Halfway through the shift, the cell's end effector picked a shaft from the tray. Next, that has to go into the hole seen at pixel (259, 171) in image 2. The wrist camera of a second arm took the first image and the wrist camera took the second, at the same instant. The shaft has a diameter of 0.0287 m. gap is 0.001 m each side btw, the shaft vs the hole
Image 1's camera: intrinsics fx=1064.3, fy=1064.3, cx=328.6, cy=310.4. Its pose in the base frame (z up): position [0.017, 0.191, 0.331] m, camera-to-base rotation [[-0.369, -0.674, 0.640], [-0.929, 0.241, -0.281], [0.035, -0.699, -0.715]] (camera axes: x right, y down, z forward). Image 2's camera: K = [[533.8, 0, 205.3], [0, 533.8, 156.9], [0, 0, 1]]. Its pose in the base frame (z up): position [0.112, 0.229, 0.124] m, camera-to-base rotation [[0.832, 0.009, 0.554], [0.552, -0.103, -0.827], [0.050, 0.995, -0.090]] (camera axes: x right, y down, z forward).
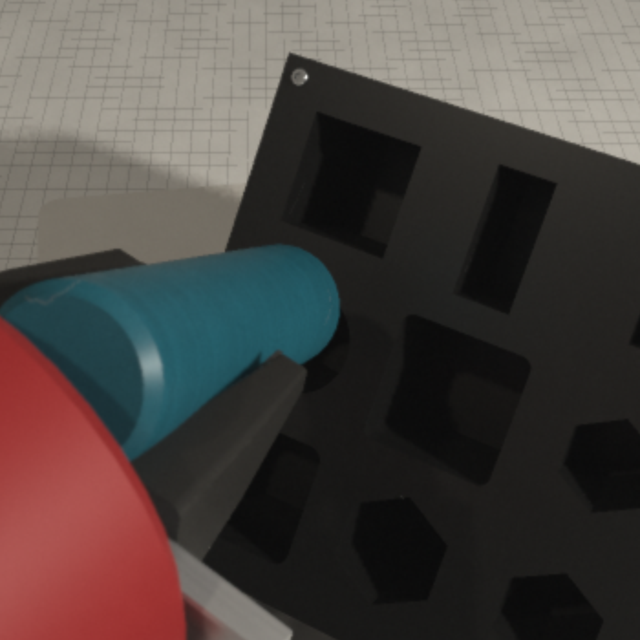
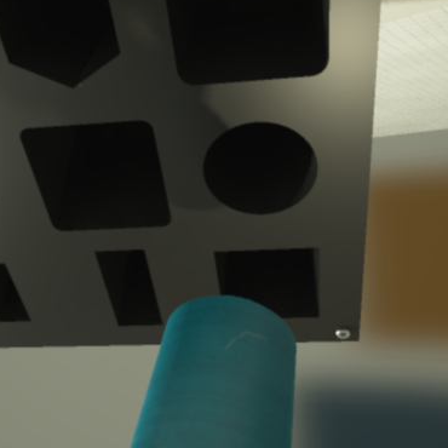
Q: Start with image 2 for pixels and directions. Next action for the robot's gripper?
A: Swing the shaft's rear end 7° to the right, pivoting on its leading end. Shift the shaft 7 mm to the right and 15 mm toward the viewer. Then push it straight in.
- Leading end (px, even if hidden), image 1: (282, 304)
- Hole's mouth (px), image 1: (297, 338)
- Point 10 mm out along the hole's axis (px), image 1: (283, 340)
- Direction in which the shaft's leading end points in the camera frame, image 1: [0.24, -0.11, 0.96]
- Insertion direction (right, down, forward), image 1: [0.34, -0.04, 0.94]
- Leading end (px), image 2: (231, 334)
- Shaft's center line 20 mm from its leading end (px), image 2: (216, 419)
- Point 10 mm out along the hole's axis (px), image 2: (260, 194)
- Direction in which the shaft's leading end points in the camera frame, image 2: [0.18, -0.54, 0.82]
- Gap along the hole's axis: 41 mm
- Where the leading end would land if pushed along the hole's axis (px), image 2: (235, 213)
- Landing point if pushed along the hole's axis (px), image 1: (339, 299)

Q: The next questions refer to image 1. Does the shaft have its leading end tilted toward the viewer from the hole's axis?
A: No

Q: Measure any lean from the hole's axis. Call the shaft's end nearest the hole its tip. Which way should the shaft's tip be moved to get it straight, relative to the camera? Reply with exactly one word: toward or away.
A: toward
